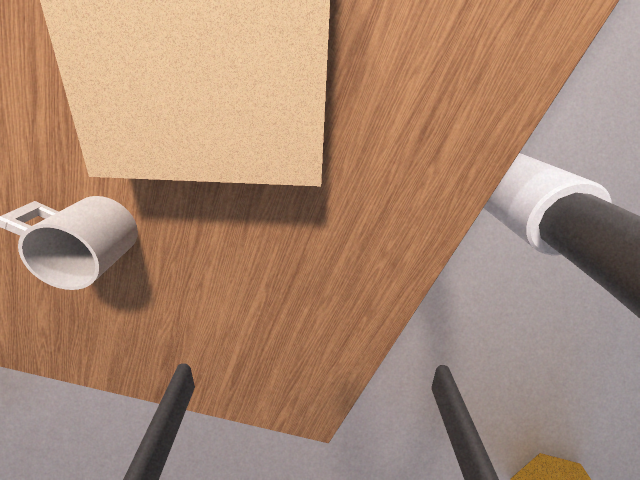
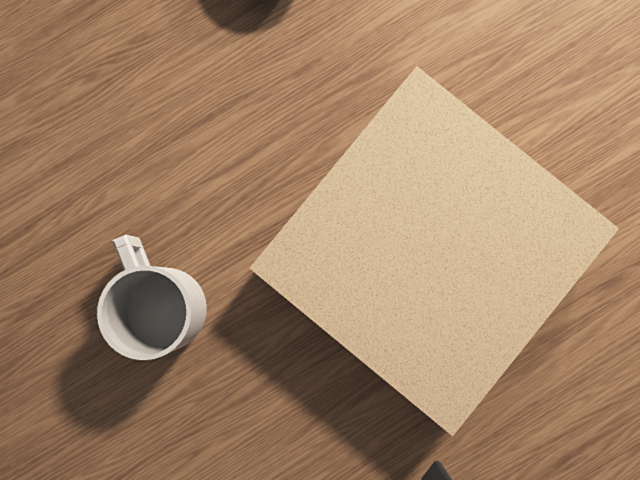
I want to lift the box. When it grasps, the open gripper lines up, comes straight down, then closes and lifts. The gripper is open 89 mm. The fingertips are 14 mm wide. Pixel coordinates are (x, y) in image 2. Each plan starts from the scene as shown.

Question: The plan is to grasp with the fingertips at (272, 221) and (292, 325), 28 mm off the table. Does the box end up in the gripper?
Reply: No.

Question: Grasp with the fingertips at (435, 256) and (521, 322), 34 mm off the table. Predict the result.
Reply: A finger hits the box on the way in.
